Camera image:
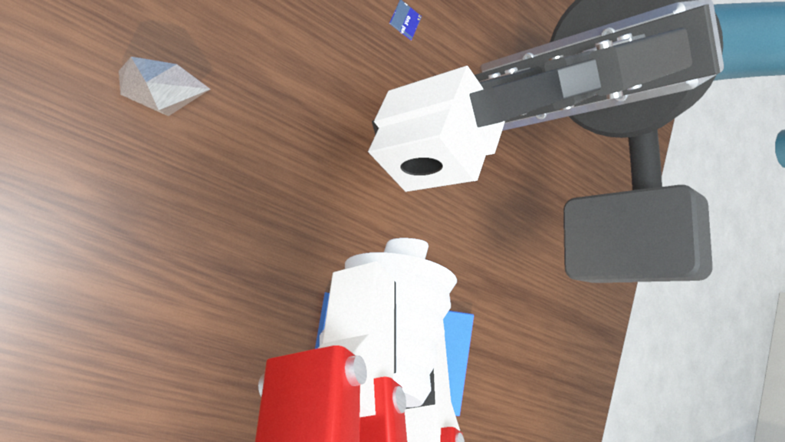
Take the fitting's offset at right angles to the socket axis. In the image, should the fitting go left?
Yes
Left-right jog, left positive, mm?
3.9 mm
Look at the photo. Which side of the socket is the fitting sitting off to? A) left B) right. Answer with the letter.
B
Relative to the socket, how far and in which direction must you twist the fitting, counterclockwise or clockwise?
Twist it 12° counterclockwise.
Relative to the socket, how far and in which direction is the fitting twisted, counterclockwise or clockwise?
It's twisted 12° clockwise.
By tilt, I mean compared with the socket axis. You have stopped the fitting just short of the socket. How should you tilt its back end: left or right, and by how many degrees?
Left, 4°
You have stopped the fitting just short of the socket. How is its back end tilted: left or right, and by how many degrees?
Right, 4°
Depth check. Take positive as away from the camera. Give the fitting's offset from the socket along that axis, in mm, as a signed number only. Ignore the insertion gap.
-1.3
